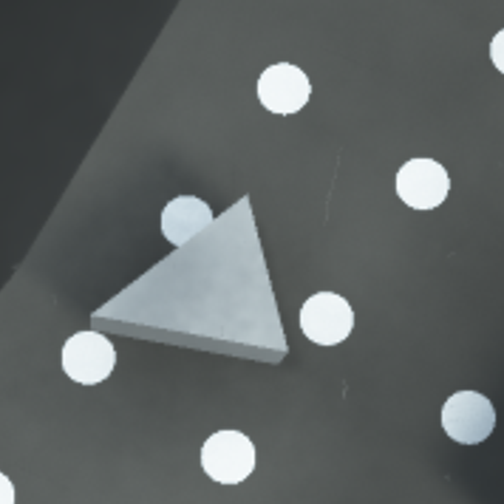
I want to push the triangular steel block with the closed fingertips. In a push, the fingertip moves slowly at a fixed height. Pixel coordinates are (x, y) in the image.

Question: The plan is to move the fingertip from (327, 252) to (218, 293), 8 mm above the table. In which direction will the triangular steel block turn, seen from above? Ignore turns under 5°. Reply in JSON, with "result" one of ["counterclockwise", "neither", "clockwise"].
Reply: {"result": "neither"}
